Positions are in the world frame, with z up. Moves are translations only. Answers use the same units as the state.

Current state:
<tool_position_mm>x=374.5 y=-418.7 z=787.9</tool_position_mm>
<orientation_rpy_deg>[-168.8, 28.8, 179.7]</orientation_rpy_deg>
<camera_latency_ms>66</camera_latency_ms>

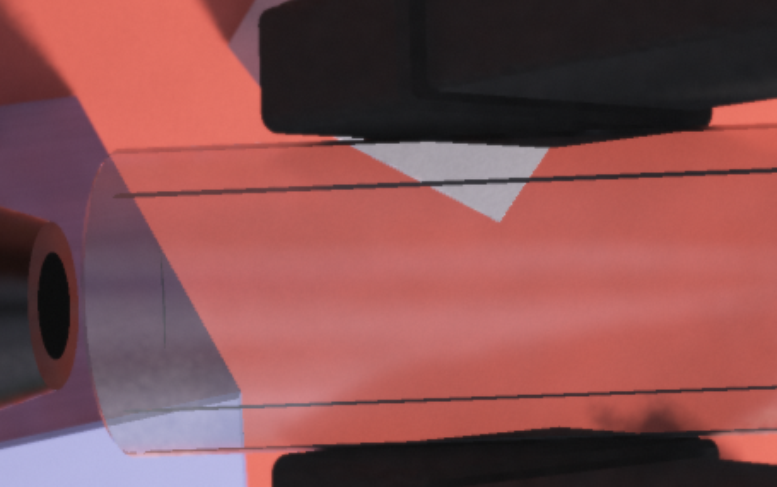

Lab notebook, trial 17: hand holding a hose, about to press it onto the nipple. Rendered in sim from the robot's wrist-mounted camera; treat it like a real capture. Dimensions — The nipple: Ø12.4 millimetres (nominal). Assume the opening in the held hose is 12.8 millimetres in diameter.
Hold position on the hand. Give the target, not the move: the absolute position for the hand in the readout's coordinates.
x=374.5 y=-418.7 z=787.9
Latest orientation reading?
[-168.8, 28.8, 179.7]
